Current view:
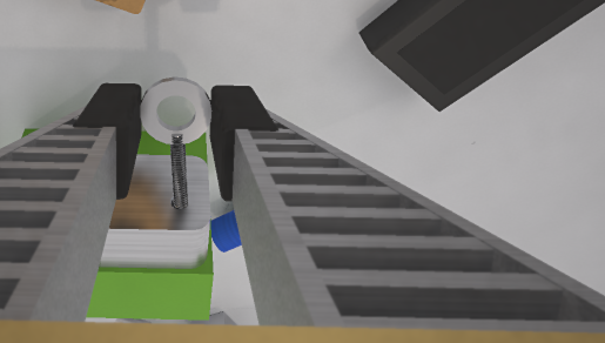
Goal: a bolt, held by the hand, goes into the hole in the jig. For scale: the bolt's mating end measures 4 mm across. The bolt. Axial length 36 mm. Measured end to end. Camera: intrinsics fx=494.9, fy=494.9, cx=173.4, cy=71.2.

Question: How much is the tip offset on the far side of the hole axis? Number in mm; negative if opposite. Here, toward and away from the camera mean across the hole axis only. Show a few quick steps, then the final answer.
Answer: Tip at (180, 204), hole at (179, 201)
Gap along the axis ≈ 0.6 mm
Pushed straight in, it lands at (180, 205)
Its miss has a component of 3.5 px nearer to the camera
Scale that way ≈ 2.98 px/mm
Offset = 3.5 / 2.98 = 1.2 mm
Answer: -1.2
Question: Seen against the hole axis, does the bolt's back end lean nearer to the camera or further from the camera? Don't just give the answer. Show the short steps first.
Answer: If it were straight, the bolt would be seen about 40° from end-on
It's seen about 53° from end-on
Its back end leans 53 - 40 = 13° further from the camera, so its tip points nearer to the camera
Answer: further
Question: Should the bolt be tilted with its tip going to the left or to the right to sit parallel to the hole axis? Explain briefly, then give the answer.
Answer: Tip at (180, 204)
30 mm back along its center line: (175, 102)
If it were straight, that would be at (183, 118)
The difference has a component of 8.8 px to the left
At about 4.21 px/mm, that's 8.8 / 4.21 = 2.1 mm
Its back end leans asin(2.1 / 30) = 4° that way, so its tip points to the right
Answer: left
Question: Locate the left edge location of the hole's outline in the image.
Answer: (171, 201)
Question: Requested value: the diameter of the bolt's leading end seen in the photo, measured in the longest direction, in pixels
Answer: 14 px
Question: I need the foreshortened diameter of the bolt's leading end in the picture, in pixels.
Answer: 9 px
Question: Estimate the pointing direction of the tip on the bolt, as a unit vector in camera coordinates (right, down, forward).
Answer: [0.05, 0.92, 0.38]
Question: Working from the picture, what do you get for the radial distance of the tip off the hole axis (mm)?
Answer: 1.3 mm
